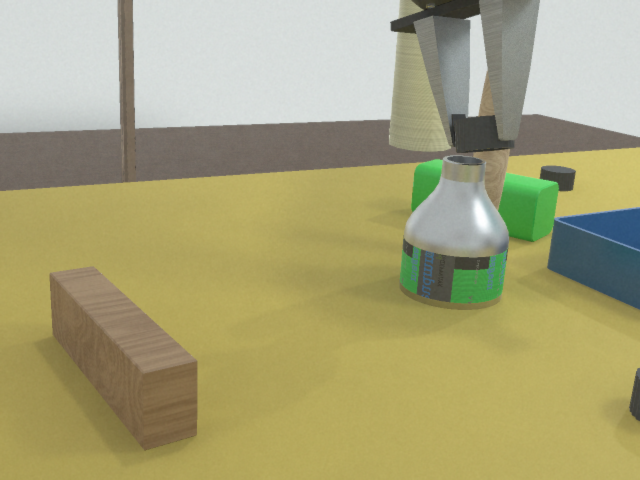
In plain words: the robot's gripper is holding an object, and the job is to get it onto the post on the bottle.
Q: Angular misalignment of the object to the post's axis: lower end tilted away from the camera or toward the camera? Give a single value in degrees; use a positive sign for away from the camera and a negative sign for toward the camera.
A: -13
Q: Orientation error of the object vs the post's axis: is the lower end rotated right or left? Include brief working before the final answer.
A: Lower end at [485, 150]
10 mm back along its center line: [484, 131]
If it were straight, that would be at [487, 131]
The difference has a component of 3.3 px left
At about 1.89 px/mm, that's 3.3 / 1.89 = 1.7 mm
Its top leans asin(1.7 / 10) = 10° that way, so its lower end points right
So: Right
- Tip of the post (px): [464, 159]
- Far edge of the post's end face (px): [465, 155]
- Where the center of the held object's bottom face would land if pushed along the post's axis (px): [483, 164]
